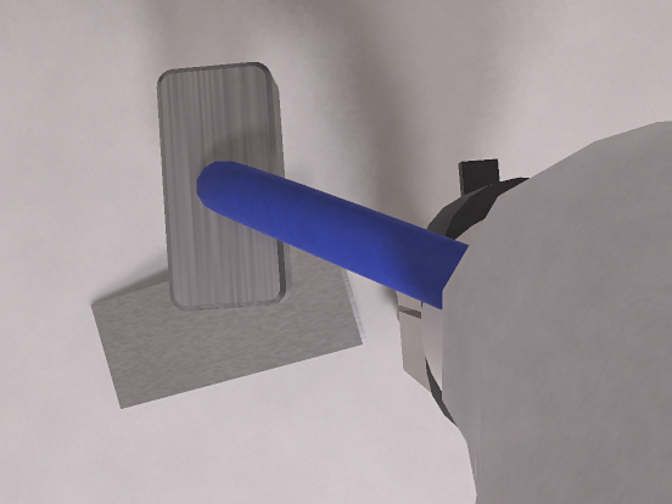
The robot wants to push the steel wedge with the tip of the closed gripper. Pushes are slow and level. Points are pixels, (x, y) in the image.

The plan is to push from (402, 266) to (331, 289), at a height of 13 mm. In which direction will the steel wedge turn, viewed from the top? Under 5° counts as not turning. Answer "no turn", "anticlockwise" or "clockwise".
no turn
